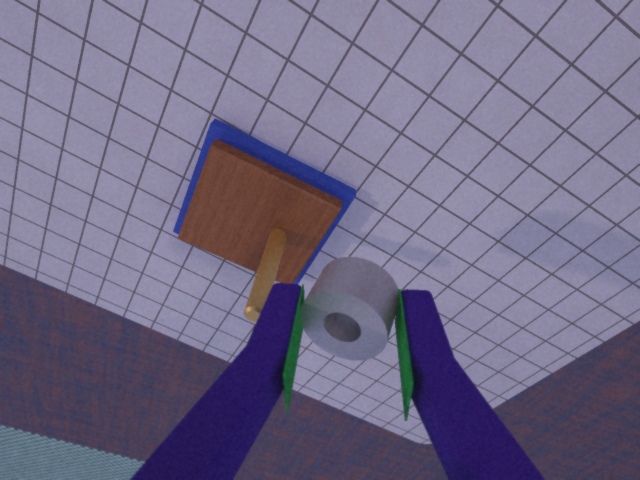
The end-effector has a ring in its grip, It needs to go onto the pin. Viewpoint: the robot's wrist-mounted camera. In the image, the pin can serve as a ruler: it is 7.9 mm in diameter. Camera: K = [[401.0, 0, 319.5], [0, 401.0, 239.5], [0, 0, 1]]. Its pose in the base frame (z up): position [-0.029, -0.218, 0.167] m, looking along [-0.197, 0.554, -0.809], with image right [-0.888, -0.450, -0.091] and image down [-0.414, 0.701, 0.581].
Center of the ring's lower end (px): (358, 290)
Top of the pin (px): (253, 316)
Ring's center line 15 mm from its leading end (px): (344, 322)
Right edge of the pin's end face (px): (261, 317)
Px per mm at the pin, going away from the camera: 1.9
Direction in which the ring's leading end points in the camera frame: [0.35, -0.53, 0.77]
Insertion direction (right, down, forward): [0.09, -0.58, 0.81]
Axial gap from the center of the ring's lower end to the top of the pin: 3.6 mm
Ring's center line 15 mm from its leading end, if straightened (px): (357, 325)
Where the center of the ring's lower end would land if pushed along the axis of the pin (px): (358, 282)
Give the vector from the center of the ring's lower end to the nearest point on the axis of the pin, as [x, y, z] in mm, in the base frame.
[24.1, 33.6, 0.0]
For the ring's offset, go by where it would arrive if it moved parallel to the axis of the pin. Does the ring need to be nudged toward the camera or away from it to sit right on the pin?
Away from it
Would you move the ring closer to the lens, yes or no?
No
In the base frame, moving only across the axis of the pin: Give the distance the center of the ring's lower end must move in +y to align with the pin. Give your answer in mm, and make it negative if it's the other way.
33.6
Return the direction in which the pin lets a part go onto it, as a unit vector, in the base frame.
[0.00, 0.00, -1.00]
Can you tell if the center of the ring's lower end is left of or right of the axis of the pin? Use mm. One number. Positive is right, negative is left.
33.4
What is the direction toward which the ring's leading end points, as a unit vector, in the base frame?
[-0.25, -0.10, -0.96]
